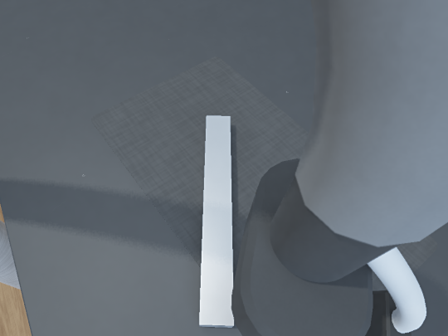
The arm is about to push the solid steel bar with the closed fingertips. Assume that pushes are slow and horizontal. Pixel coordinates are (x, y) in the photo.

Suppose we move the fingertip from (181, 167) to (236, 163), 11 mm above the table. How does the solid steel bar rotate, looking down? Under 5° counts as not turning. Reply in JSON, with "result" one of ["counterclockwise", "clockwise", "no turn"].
{"result": "clockwise"}

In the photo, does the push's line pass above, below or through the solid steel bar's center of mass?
Above it

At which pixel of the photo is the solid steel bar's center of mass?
(217, 205)

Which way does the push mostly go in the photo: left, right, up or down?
right
